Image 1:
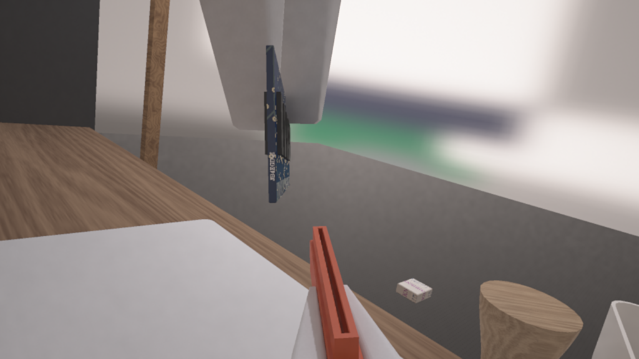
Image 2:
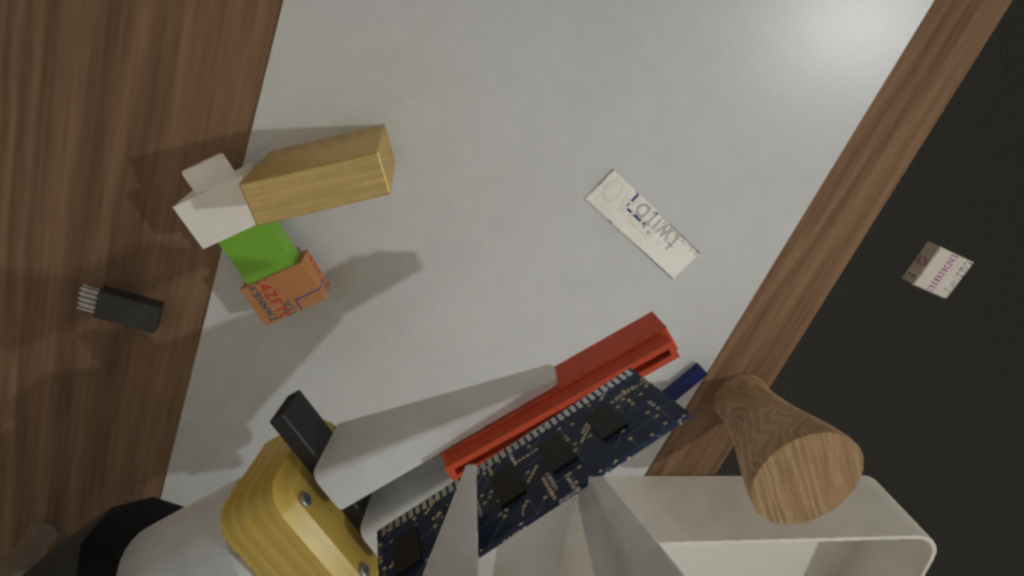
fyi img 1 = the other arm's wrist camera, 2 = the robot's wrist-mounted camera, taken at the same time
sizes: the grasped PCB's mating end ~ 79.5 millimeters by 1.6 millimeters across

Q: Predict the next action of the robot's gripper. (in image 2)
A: Tilt the grasped PCB's rear end 10.4° to the left and 3.0° further from the camera, pivoting on its leading end. Move the grasped PCB 17.2 mm to the right and 10.4 mm further from the camera. Then slide it straight in.
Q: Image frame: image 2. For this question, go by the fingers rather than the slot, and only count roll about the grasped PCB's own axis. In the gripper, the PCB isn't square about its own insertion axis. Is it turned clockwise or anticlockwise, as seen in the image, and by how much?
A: anticlockwise, 29.6°
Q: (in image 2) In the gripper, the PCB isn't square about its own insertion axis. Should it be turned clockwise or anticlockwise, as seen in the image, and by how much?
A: clockwise, 29.6°
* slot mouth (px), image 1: (328, 265)
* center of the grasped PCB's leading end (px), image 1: (282, 191)
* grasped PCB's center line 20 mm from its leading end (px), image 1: (281, 126)
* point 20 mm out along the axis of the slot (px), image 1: (328, 212)
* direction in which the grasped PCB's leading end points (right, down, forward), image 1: [0.01, 1.00, 0.02]
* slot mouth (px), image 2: (560, 413)
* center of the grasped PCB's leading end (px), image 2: (508, 448)
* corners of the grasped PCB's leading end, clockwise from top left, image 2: (382, 526), (624, 370), (626, 375), (386, 531)
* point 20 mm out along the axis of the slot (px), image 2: (570, 446)
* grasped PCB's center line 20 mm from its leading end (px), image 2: (527, 486)
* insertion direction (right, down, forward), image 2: [-0.07, -0.28, 0.96]
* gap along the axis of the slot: 31.1 mm
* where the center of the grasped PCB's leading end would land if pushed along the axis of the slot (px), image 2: (502, 396)
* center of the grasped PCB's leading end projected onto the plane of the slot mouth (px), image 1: (285, 284)
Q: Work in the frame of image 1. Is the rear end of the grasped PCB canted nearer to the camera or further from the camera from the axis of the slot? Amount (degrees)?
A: further, 10.8°
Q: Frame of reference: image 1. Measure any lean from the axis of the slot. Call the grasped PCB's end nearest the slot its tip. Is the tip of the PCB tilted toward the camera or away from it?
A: toward
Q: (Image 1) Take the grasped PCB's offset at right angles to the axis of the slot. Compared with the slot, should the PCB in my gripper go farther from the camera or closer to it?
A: It should go farther from the camera.
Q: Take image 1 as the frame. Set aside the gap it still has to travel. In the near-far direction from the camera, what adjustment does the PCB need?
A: Move it farther from the camera.
